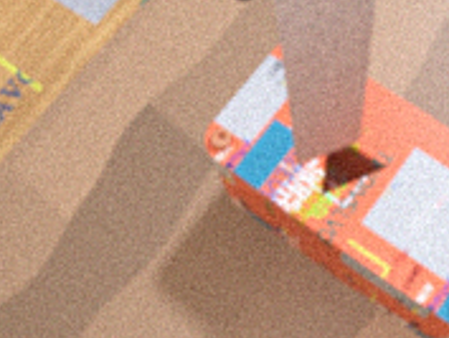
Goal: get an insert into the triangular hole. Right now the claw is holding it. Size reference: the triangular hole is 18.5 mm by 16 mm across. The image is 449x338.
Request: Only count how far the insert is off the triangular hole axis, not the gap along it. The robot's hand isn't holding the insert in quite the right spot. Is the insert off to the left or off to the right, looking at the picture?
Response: It's off to the left.
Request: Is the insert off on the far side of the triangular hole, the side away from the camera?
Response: No
